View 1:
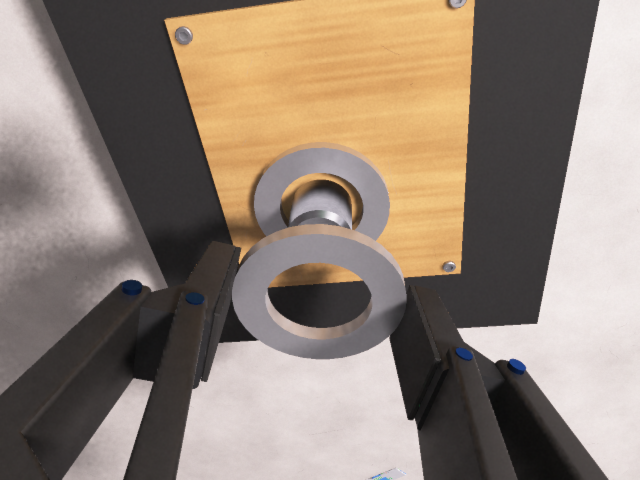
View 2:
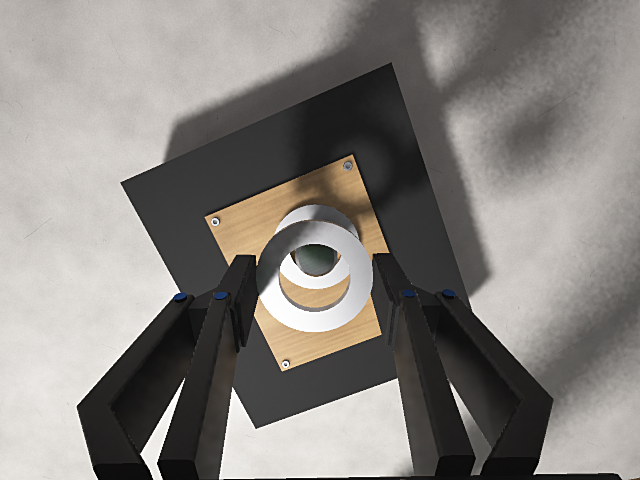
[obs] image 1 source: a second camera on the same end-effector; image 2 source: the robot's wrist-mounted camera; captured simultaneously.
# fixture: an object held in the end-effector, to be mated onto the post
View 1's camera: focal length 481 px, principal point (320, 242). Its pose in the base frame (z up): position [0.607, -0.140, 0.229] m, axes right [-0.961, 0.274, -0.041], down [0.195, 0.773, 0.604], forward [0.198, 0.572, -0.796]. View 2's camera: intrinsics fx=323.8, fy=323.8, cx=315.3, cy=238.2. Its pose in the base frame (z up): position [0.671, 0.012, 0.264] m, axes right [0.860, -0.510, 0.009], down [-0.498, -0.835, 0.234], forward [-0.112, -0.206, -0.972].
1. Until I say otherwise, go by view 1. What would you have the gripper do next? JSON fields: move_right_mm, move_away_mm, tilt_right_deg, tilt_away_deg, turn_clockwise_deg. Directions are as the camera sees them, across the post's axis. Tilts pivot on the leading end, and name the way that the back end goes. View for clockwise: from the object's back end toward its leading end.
{"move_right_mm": -1.3, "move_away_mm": 0.1, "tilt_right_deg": 0, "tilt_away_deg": -1, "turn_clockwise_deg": 0}
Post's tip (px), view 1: (319, 240)
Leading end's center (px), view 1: (319, 292)
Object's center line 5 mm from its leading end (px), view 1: (318, 303)
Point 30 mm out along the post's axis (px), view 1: (315, 294)
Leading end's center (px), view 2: (314, 275)
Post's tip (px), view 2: (316, 257)
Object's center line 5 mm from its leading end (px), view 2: (314, 278)
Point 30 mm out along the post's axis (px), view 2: (317, 275)
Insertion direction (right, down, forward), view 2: [-0.01, -0.23, 0.97]
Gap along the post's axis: 28.8 mm
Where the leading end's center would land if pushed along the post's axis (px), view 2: (314, 258)
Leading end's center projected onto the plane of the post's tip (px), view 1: (322, 240)
